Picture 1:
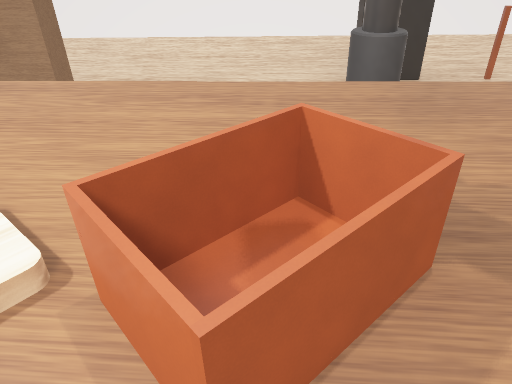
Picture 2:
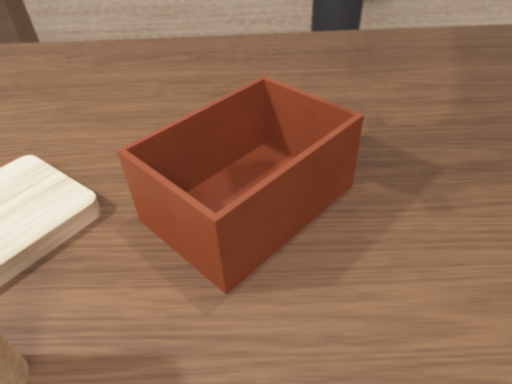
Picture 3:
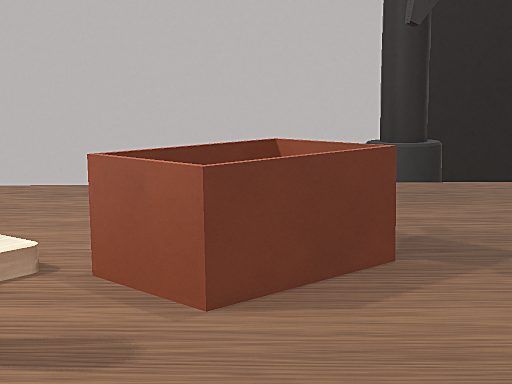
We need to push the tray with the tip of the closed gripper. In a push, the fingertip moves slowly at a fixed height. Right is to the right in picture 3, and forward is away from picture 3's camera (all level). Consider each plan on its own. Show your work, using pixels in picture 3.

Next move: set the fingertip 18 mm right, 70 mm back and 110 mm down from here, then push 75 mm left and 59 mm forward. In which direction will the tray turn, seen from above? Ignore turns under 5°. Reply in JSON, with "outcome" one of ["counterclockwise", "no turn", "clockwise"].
Center of mass: (247, 221)
Path: (476, 253) to (307, 231)
Looking along the push, its line passes 45 mm right of the center of mass.
Pushing on the right turns it counterclockwise.
Answer: {"outcome": "counterclockwise"}

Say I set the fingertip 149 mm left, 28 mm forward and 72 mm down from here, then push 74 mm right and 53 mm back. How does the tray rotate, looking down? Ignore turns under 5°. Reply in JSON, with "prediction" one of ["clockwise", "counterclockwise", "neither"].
Center of mass: (247, 221)
Path: (145, 158) to (273, 166)
Looking along the push, its line passes 22 mm left of the center of mass.
Pushing on the left turns it clockwise.
Answer: {"prediction": "clockwise"}
